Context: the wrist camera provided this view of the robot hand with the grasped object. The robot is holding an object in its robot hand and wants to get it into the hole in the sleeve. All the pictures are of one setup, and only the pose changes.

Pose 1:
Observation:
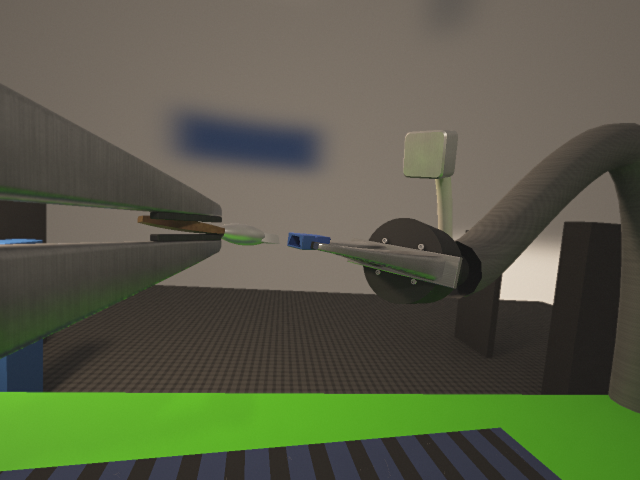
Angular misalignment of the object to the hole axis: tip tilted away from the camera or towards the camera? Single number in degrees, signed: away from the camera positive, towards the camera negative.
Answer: 0
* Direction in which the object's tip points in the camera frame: [0.69, 0.11, 0.72]
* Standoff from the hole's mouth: 14 mm

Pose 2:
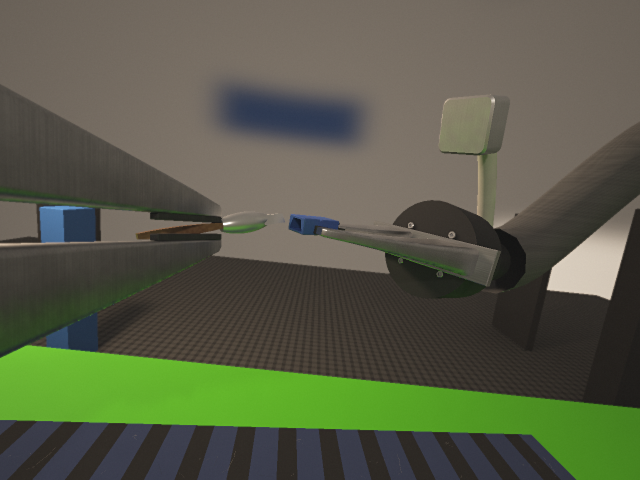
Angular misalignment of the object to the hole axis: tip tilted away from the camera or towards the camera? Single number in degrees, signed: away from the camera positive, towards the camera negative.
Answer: -2
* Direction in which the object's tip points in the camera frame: [0.80, -0.17, 0.58]
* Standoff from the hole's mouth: 2 mm

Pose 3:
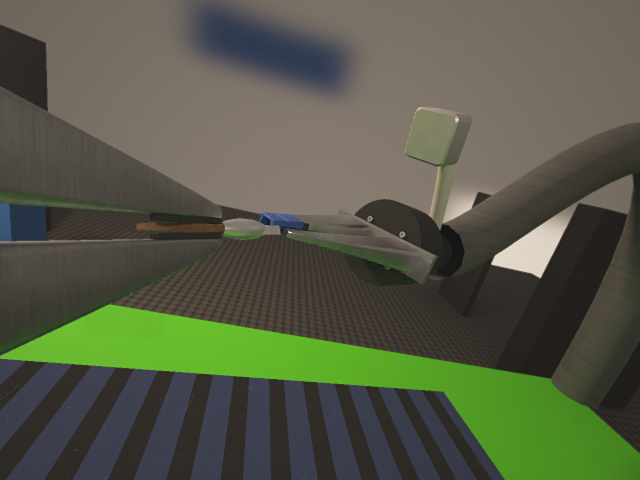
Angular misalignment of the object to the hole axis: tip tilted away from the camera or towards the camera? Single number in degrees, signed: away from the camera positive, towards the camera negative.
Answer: 0
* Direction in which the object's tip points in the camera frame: [0.70, -0.01, 0.71]
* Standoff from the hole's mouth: 1 mm

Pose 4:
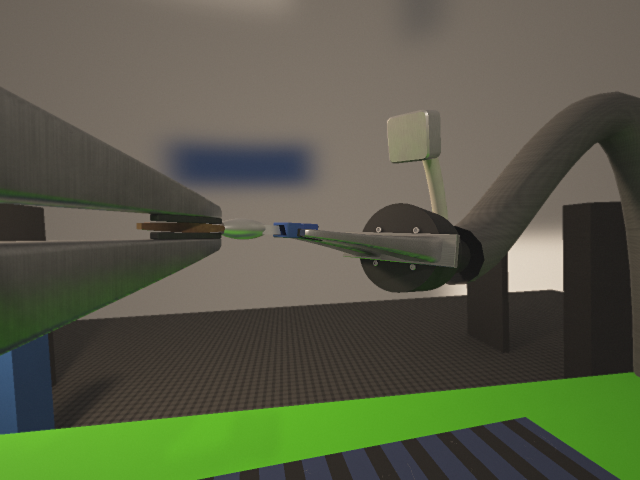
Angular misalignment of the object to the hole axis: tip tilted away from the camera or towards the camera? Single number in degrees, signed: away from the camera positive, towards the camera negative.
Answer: 0
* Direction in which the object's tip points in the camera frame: [0.70, -0.01, 0.71]
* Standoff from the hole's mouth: 3 mm
